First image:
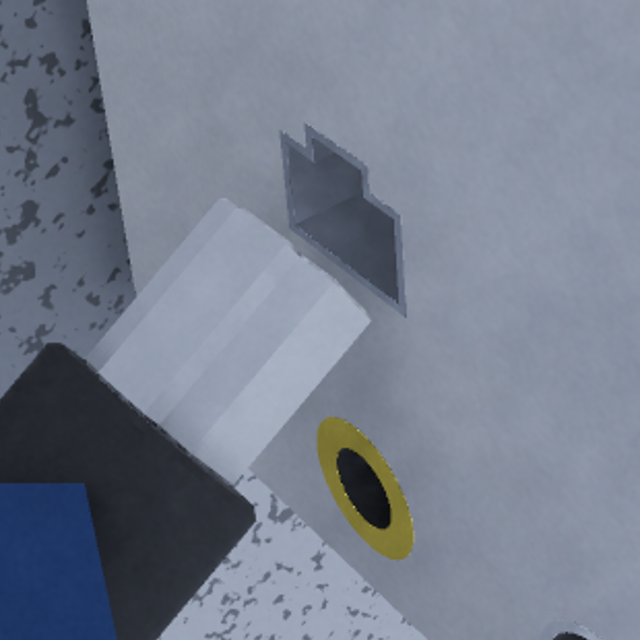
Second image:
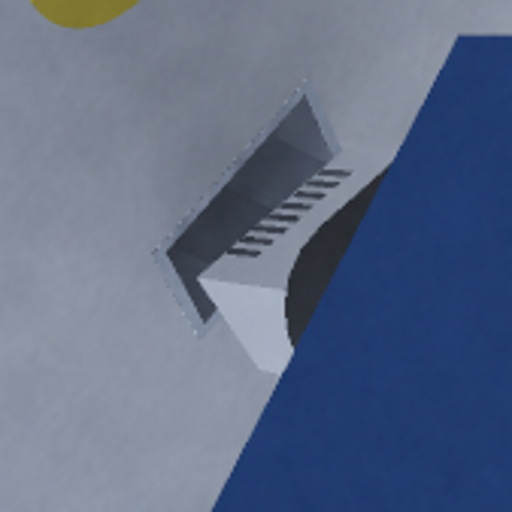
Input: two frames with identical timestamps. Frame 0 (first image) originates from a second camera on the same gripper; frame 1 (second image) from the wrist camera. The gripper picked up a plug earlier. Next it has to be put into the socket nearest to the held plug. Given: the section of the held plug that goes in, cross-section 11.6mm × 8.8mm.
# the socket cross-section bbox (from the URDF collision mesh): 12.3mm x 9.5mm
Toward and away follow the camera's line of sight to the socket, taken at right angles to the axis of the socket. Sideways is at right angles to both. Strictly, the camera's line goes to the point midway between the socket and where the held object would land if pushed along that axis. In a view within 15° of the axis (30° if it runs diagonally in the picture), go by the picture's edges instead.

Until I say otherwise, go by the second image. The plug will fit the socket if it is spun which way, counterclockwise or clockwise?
counterclockwise

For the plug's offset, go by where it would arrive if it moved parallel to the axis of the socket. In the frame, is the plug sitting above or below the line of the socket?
Below

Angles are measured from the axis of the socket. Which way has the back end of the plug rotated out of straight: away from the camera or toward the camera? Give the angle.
Toward the camera, 30°

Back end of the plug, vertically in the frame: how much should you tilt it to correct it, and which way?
10°, down
